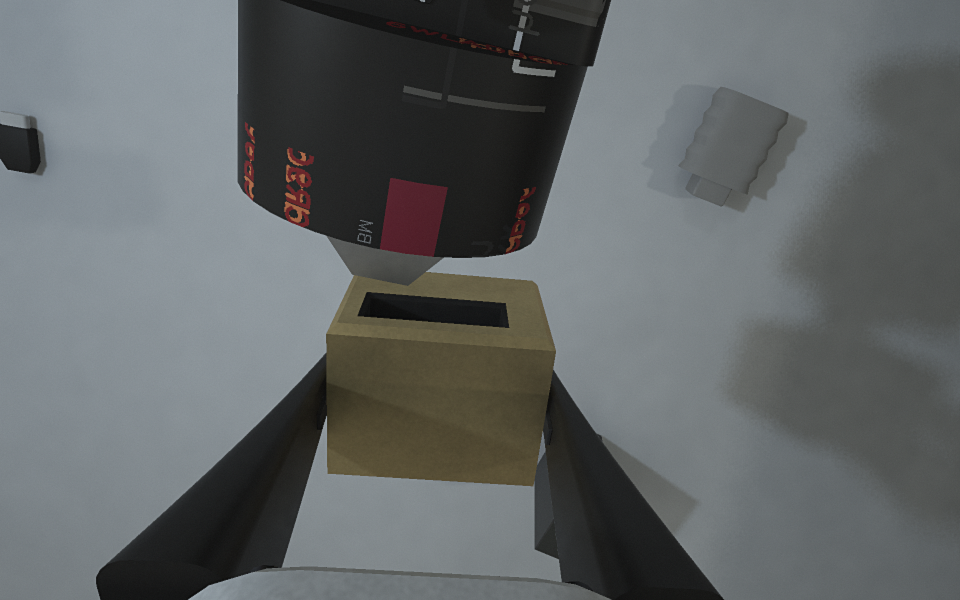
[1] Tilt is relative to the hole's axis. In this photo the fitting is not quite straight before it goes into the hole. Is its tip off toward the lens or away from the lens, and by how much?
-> Away from the lens, 9°
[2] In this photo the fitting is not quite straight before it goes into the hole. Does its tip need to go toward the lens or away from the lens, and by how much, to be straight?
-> Toward the lens, 9°
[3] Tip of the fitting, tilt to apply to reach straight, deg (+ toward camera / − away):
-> 9°
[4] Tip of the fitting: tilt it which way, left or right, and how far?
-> 6° to the right
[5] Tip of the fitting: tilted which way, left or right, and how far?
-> 6° to the left
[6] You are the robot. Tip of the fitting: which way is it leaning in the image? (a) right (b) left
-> b
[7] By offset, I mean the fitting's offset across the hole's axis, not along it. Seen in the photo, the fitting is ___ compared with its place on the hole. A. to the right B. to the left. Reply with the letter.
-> B
